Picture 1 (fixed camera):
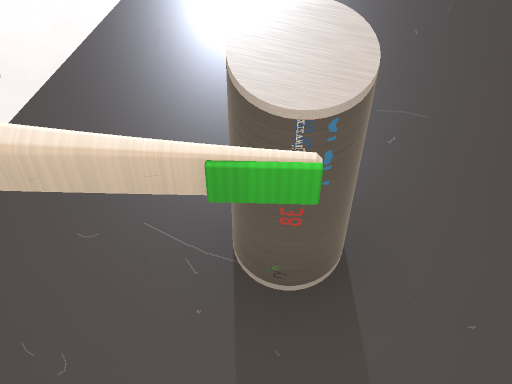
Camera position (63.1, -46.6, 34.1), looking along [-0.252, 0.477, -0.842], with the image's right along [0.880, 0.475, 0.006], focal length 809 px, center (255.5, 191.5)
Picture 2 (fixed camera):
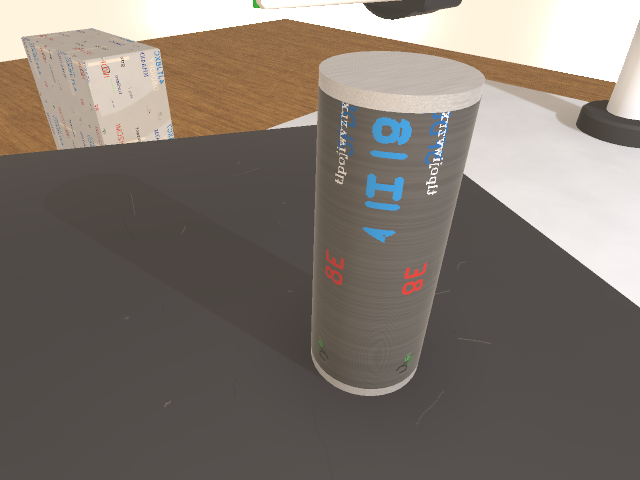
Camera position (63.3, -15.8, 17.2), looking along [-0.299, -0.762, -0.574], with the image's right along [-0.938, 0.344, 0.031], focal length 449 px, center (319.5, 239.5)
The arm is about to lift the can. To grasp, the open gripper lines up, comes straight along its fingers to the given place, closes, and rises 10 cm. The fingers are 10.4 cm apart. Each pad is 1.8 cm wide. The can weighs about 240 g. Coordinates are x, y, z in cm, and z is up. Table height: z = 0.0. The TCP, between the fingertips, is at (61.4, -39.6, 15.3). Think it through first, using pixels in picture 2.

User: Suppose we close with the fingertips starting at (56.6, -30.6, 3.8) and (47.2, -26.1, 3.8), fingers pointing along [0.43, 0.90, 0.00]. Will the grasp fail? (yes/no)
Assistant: Open fingertips: (338, 275) and (567, 293)
Their height above the table: 3.8 cm
Way in: a finger hits the can at (336, 274).
Answer: yes
